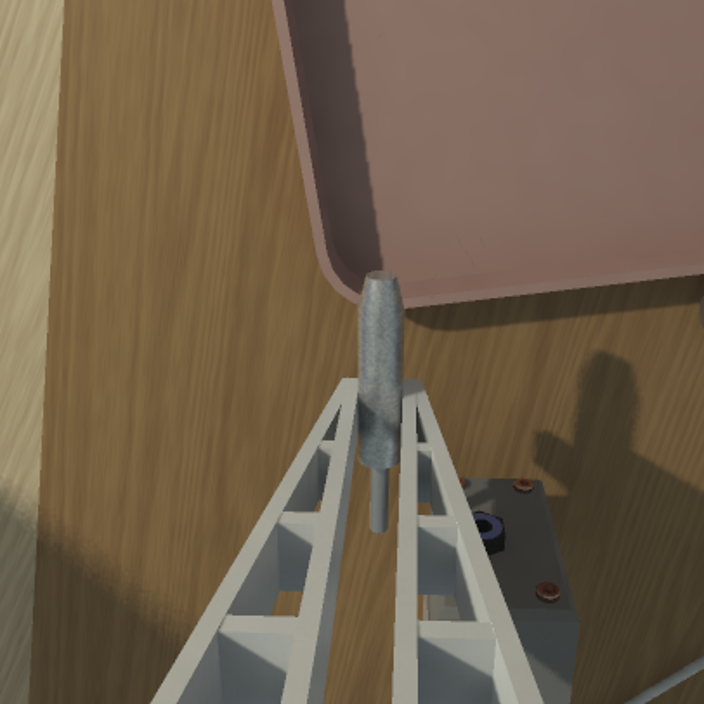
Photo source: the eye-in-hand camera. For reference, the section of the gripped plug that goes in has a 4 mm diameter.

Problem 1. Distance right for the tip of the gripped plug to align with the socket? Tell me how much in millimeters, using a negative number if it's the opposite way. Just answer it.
22.2
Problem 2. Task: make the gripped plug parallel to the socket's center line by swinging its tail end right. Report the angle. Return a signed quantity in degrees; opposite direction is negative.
0
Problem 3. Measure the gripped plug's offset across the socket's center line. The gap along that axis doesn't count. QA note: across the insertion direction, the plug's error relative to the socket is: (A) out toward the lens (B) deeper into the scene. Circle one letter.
A
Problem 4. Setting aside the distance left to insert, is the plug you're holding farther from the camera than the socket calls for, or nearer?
Nearer
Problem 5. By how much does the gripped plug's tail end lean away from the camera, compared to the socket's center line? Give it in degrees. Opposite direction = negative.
0
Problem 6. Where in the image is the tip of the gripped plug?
(378,529)
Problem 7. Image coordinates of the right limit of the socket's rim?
(492,526)
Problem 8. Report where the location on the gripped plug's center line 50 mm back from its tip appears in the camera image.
(381,313)
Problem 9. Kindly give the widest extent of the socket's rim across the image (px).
22 px
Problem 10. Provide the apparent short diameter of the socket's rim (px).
14 px
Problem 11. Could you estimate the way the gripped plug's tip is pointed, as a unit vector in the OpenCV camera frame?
[-0.02, 0.94, 0.35]
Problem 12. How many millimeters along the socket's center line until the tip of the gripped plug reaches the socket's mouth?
0.1 mm
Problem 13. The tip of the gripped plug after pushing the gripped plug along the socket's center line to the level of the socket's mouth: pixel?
(378,530)
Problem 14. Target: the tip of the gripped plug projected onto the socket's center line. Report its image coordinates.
(481,525)
